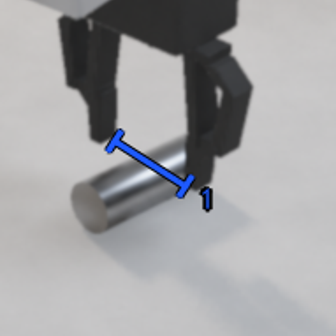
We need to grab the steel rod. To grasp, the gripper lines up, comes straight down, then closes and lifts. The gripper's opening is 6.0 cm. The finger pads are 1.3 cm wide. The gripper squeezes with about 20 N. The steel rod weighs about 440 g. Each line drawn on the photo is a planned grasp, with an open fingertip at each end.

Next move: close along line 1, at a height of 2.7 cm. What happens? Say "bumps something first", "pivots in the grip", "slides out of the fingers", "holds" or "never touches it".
slides out of the fingers
